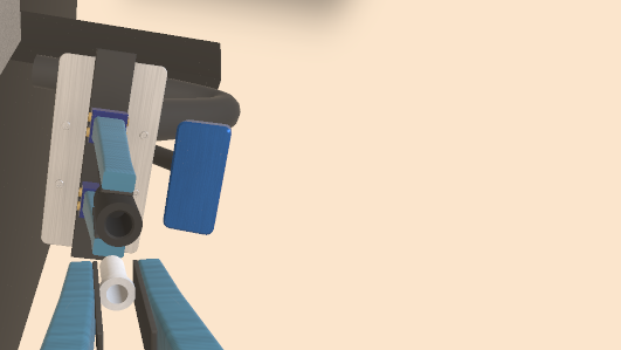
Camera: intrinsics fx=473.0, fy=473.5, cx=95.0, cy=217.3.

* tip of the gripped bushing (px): (111, 266)
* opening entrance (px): (119, 225)
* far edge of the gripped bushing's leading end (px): (114, 277)
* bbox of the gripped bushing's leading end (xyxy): [99, 255, 124, 277]
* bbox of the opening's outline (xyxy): [105, 212, 132, 237]
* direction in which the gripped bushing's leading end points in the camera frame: [-0.05, -0.33, 0.94]
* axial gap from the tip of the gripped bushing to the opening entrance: 20 mm
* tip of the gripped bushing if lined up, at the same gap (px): (124, 245)
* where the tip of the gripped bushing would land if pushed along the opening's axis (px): (108, 243)

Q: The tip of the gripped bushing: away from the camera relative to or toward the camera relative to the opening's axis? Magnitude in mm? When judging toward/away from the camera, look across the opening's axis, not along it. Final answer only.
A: away, 6 mm

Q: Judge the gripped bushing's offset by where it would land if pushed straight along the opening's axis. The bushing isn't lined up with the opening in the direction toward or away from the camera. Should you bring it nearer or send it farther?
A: Nearer

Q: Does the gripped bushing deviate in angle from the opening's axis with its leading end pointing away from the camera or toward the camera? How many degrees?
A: toward, 2°

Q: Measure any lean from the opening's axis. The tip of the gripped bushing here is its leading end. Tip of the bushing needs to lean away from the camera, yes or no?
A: Yes
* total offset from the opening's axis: 8 mm
